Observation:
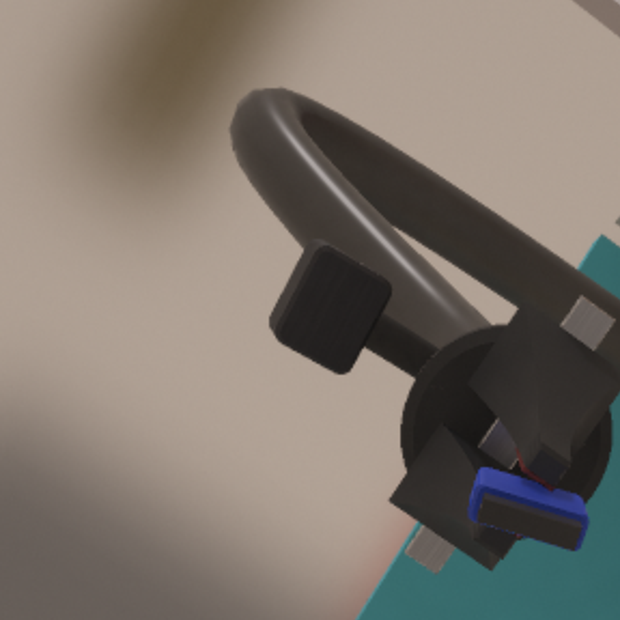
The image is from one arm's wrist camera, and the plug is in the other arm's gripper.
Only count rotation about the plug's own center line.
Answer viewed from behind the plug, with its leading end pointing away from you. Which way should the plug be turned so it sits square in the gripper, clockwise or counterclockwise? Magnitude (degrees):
Counterclockwise, 18°
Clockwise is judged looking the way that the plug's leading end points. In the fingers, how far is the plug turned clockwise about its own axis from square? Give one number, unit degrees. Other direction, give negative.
18
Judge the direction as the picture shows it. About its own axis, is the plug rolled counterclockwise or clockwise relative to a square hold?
Counterclockwise
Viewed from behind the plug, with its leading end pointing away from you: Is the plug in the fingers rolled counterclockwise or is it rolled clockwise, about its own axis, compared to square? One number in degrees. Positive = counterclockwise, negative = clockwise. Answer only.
-18
